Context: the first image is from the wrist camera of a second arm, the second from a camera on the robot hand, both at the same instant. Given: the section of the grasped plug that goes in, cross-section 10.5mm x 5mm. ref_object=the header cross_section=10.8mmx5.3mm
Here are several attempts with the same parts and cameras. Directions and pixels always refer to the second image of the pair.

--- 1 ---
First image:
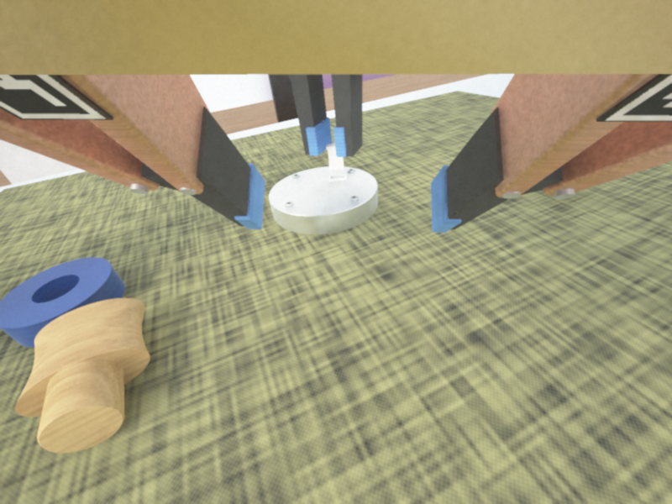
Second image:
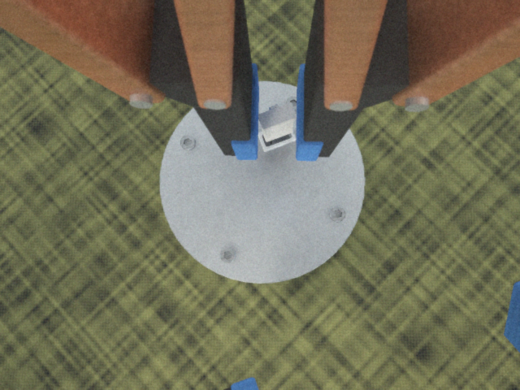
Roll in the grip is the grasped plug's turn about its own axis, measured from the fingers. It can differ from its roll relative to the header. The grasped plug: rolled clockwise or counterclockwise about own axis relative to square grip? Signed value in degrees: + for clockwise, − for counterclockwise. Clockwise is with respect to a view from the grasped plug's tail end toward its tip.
-22

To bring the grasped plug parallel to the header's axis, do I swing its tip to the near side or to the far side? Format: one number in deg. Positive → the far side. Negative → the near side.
0

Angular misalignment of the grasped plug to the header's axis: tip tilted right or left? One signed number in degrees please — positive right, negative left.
0

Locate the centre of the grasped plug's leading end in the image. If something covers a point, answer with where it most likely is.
(277, 131)

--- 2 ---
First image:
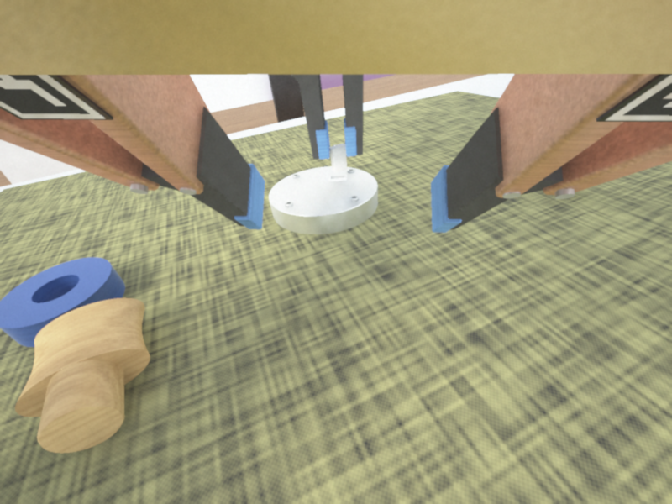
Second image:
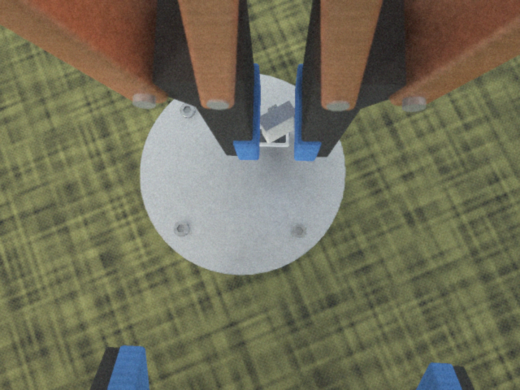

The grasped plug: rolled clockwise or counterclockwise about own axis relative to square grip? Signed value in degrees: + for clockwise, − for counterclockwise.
-30

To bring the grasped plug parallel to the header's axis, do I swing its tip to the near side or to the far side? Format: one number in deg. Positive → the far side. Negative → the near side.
0

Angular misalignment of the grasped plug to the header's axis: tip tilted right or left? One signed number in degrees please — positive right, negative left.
0

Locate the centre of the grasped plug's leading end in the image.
(277, 131)

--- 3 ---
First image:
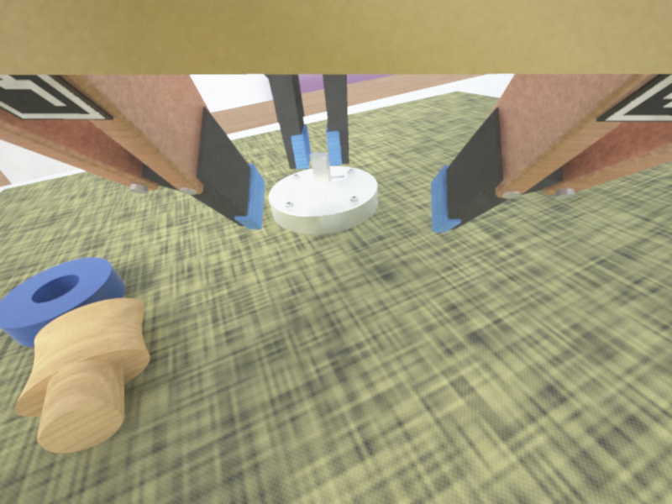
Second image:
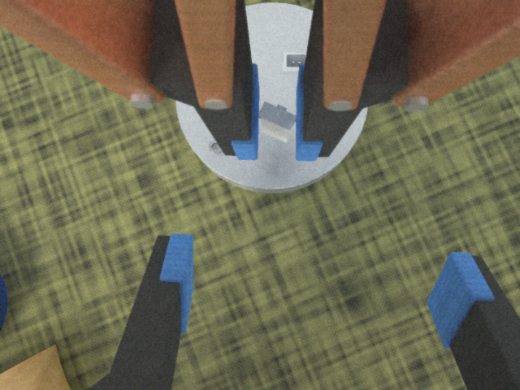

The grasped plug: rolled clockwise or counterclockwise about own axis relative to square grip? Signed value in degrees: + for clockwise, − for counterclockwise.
25

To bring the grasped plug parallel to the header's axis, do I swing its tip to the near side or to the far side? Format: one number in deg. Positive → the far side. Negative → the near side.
2

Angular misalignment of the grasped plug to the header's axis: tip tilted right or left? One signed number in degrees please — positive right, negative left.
0

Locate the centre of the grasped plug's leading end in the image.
(277, 131)

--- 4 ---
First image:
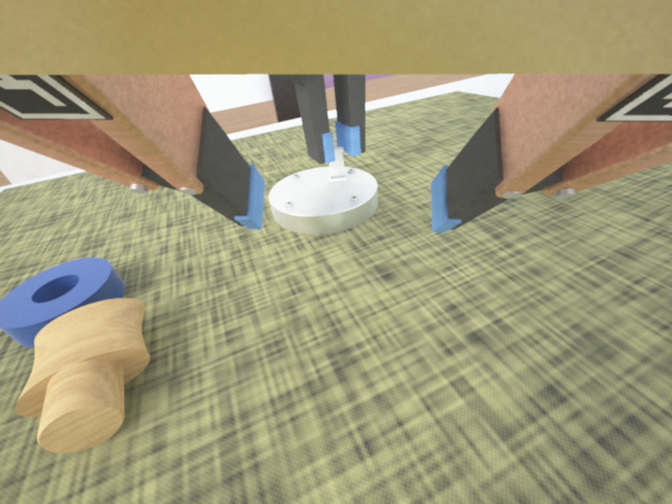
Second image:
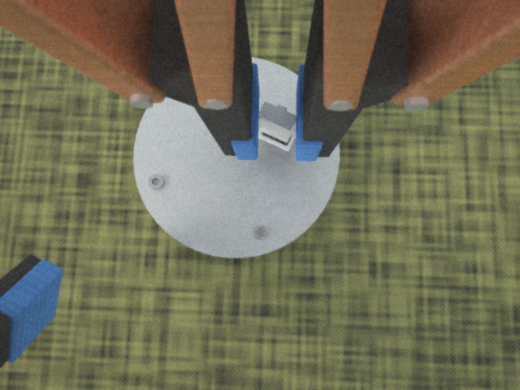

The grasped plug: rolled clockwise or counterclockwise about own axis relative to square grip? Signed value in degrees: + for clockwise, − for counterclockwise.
25

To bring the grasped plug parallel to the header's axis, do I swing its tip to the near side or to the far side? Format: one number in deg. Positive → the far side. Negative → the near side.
0

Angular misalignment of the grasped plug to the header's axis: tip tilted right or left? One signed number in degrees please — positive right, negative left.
0

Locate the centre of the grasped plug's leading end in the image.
(277, 131)

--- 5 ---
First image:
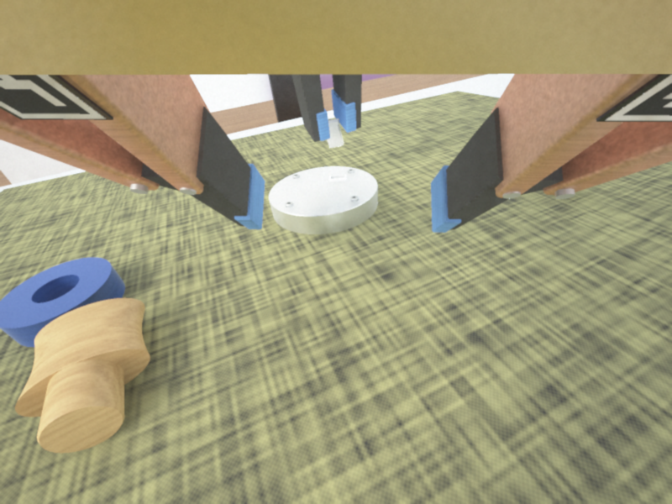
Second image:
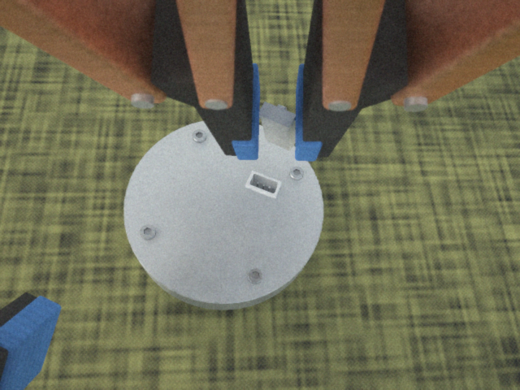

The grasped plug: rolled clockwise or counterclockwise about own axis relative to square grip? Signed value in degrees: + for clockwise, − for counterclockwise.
28

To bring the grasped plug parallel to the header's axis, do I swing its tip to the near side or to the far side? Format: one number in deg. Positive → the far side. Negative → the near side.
-4

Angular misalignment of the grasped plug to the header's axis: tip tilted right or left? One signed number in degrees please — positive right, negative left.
11

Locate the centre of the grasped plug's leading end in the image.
(280, 140)
